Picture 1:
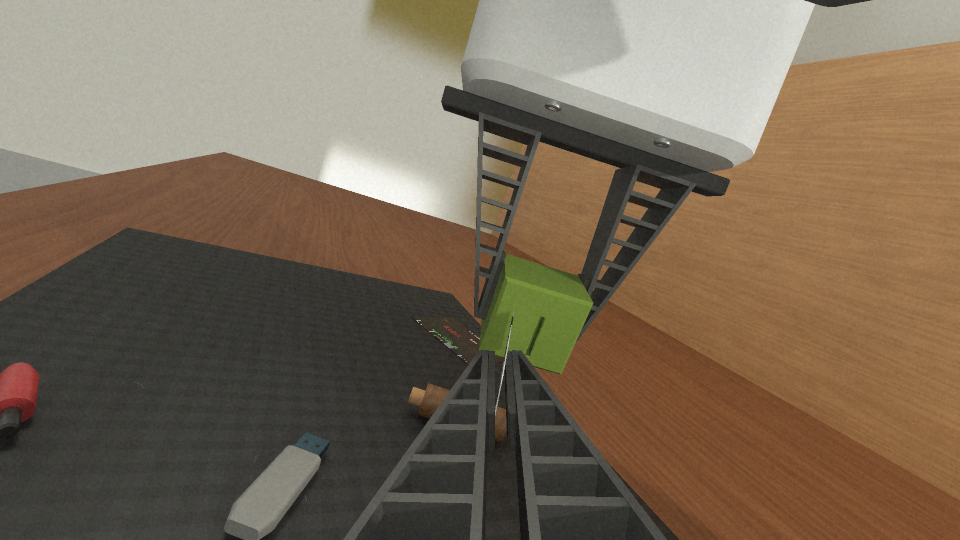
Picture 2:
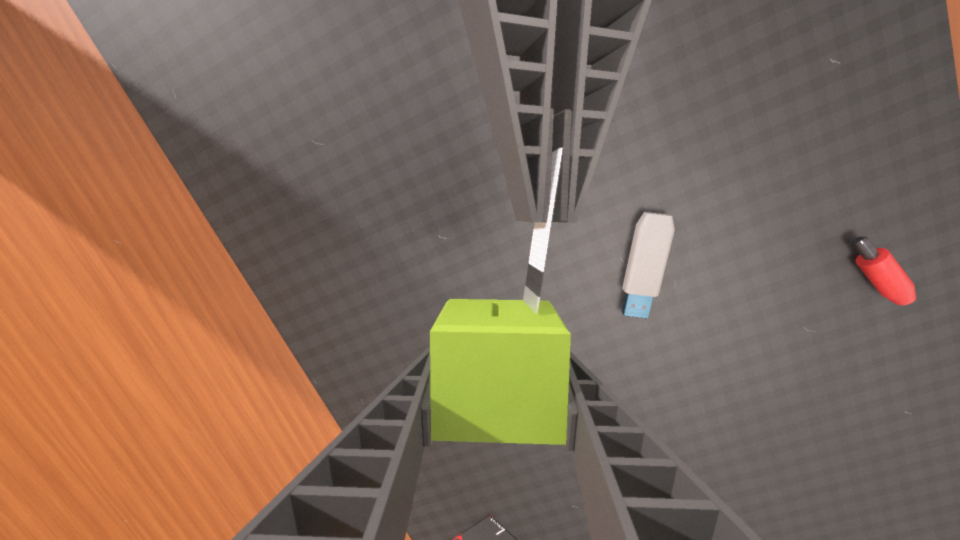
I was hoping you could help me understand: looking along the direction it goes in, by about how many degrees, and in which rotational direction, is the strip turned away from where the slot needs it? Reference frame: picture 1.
8° counterclockwise
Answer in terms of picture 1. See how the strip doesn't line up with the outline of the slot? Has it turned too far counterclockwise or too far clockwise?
counterclockwise
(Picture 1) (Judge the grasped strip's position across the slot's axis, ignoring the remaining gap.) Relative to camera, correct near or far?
Far
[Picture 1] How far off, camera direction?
4 mm too close to the camera.
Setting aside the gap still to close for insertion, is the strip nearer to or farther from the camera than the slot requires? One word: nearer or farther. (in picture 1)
nearer
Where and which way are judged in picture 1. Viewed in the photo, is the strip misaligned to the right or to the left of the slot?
Left
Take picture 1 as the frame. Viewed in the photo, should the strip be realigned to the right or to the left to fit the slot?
Right
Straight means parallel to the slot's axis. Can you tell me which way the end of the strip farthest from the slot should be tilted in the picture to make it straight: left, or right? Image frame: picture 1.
Right
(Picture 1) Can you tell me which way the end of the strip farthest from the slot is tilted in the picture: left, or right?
Left
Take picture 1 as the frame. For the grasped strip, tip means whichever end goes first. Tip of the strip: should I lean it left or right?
Left.
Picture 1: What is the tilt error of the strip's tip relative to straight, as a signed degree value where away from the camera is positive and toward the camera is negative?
+3°
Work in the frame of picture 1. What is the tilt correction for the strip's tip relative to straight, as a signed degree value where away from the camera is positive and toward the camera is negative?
-3°
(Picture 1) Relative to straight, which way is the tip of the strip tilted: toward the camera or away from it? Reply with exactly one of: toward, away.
away
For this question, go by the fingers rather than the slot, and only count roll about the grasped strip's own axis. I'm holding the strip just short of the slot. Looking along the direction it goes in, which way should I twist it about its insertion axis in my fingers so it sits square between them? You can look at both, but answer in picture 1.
Counterclockwise
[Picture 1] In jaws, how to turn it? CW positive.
-10°
